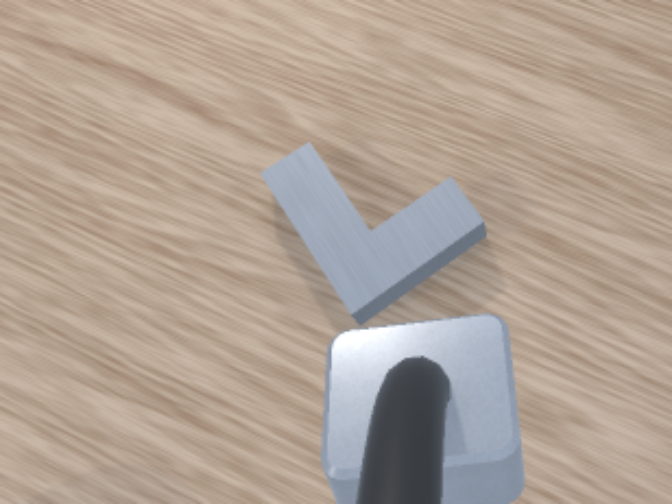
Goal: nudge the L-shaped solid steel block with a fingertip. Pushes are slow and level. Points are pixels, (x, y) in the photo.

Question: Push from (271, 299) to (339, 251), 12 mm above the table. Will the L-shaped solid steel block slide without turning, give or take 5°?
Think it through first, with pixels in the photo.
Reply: In the photo, it goes mostly right.
The center of mass is at (367, 232).
The push's line passes through the center of mass.
Pushing right, through the center of mass, slides it with almost no turn.
Answer: Yes
